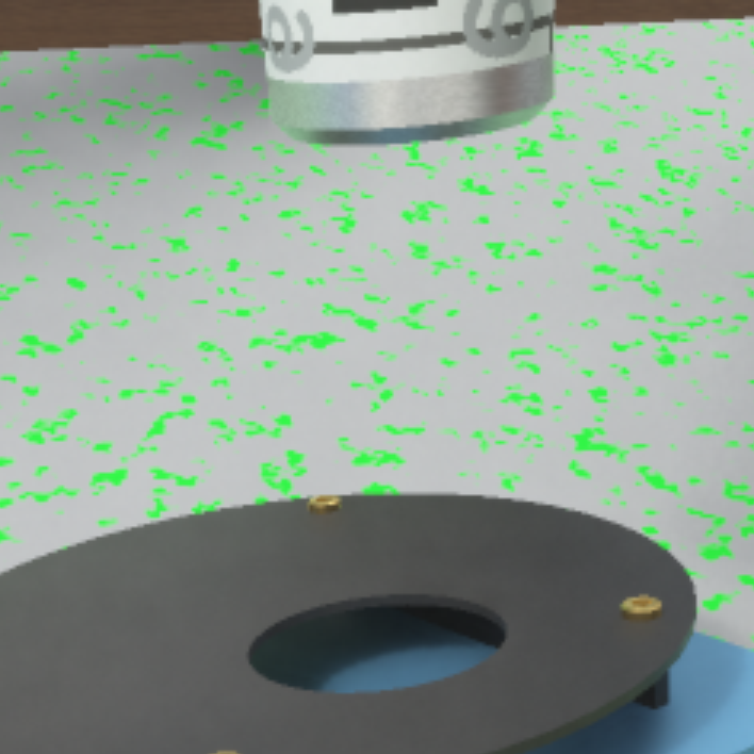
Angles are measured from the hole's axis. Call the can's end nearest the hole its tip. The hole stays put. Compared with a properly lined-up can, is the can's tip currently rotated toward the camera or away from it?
The tip is rotated 2° away from the camera.
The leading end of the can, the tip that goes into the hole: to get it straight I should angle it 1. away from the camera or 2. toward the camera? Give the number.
2
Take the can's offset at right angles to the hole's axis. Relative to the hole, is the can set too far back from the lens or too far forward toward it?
Too far forward toward the lens, 5 mm.
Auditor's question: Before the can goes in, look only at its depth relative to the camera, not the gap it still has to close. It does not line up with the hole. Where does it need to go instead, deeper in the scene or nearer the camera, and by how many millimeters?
Deeper in the scene, 5 mm
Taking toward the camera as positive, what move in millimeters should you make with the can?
-5 mm
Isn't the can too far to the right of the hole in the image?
Yes
